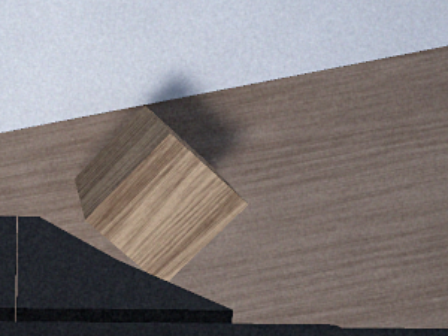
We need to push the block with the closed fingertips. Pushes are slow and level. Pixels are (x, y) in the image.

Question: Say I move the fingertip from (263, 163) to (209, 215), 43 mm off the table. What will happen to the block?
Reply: It slides, and turns clockwise by about 30° (seen from above).
